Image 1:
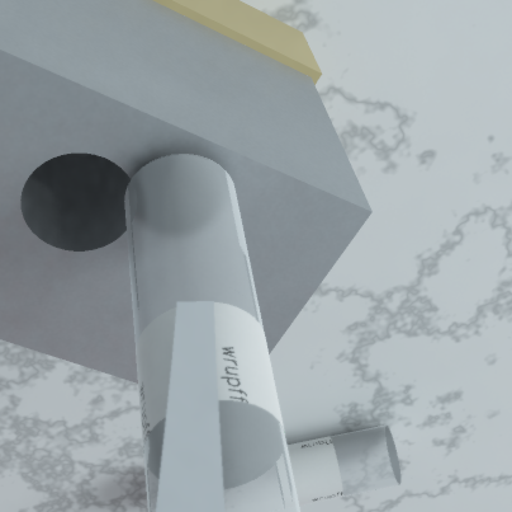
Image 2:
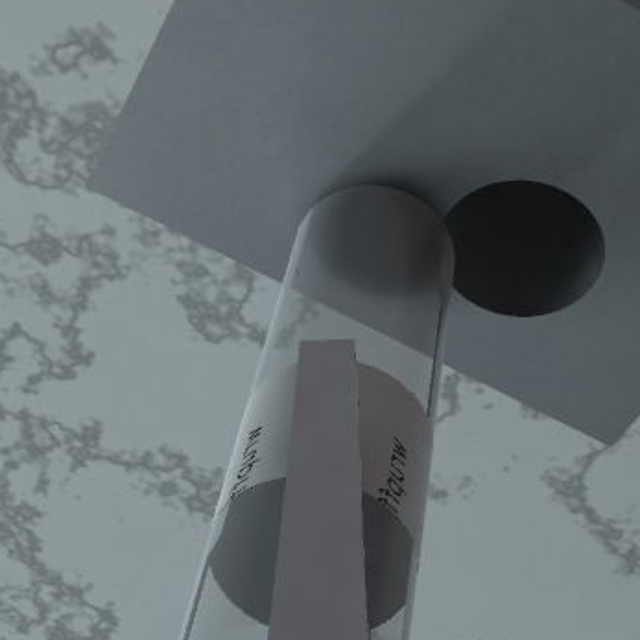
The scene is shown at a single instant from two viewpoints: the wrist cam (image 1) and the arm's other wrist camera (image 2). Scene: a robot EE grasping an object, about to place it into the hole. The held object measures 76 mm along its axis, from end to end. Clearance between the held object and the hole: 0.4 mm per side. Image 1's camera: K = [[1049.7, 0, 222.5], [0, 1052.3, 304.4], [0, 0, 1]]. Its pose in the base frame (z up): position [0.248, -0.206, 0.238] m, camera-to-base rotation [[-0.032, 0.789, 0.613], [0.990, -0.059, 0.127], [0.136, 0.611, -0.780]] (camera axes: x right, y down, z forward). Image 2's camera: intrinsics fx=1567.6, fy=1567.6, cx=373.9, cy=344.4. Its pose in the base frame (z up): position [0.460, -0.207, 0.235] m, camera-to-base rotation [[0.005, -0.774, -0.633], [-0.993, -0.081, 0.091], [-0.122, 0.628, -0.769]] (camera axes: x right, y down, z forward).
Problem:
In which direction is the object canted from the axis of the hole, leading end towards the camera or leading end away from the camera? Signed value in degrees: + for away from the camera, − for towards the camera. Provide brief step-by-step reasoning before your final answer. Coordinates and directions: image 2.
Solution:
Leading end at (375, 252)
10 mm back along its center line: (366, 295)
If it were straight, that would be at (364, 302)
The difference has a component of 6.6 px towards the camera
At about 6.71 px/mm, that's 6.6 / 6.71 = 1.0 mm
Its rear end leans asin(1.0 / 10) = 6° that way, so its leading end points away from the camera
Answer: 6

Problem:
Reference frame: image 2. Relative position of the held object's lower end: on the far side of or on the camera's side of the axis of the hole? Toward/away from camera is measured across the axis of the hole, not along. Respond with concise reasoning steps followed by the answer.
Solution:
Image 2: leading end at (375, 252), hole at (520, 250)
Image 1: leading end at (179, 196), hole at (79, 203)
Let g be the gap along the axis, d the offset away from image 2's camera, and s the offset to the right in image 2
s ≈ -17.5 mm
In image 2 it looks 1.7 mm out along the axis: 0.58 g + 0.81 d + 0.06 s = 1.7
In image 1 it looks -0.6 mm out along the axis: 0.53 g - 0.84 d - 0.07 s = -0.6
Solving: g = 0.9 mm, d = 2.7 mm
Answer: far side
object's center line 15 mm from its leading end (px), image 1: (187, 251)
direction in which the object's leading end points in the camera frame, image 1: [-0.11, -0.69, 0.72]
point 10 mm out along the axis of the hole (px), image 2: (516, 300)
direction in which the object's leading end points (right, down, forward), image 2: [0.10, -0.55, 0.83]
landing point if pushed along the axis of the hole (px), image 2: (376, 247)
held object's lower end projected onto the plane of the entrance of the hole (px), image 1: (179, 193)
